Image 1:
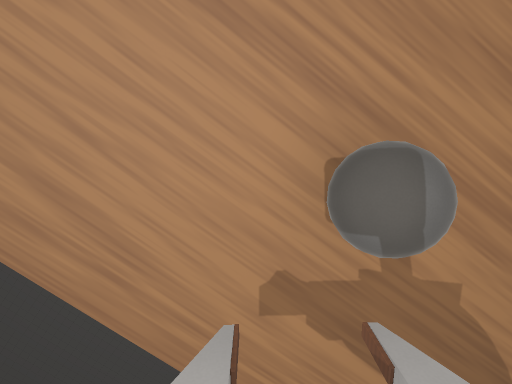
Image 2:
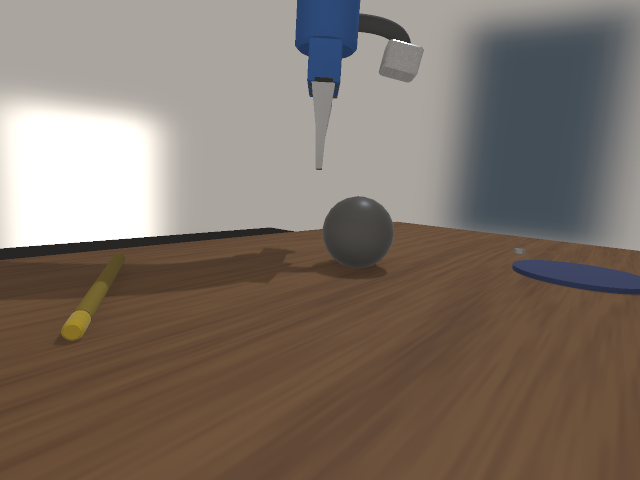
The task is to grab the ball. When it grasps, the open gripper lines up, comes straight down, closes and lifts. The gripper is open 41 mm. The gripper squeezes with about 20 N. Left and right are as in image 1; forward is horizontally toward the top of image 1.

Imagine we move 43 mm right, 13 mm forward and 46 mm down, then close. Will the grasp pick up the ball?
No

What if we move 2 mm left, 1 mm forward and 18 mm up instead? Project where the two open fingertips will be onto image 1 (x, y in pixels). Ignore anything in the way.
(229, 369) and (379, 367)

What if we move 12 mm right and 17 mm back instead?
(274, 373) and (391, 371)

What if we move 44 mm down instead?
(243, 269) and (327, 268)

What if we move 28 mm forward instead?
(238, 251) and (367, 249)

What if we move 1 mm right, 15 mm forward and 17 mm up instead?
(241, 324) and (395, 321)

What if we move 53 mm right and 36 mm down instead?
(357, 277) and (445, 276)
